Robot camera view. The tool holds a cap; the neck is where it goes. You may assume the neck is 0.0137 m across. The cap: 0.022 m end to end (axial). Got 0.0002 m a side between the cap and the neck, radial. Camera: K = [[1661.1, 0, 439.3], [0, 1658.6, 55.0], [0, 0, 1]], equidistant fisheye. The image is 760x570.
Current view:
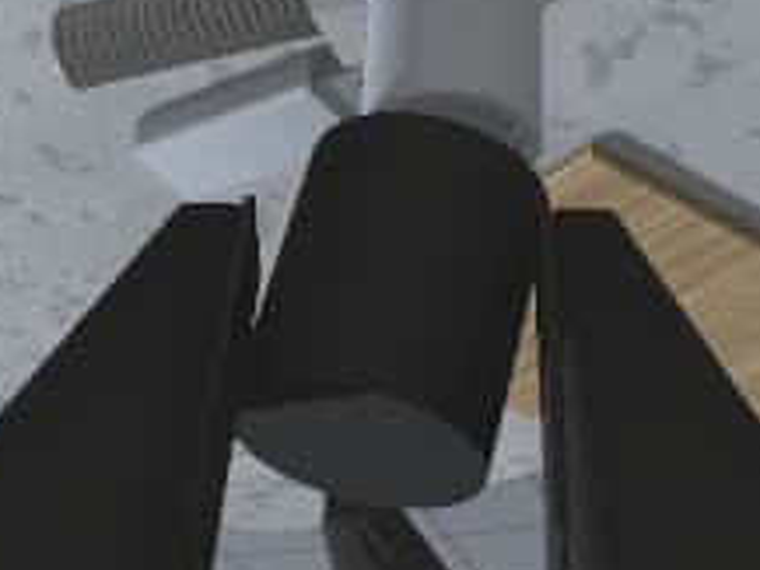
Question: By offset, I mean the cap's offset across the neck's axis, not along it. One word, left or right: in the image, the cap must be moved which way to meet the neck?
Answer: right
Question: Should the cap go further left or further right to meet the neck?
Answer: right
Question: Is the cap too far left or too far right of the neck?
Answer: left
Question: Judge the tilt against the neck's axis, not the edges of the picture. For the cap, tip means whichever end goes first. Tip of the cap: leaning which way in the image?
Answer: Right
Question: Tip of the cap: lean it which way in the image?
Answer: Left
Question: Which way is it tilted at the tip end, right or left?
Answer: right
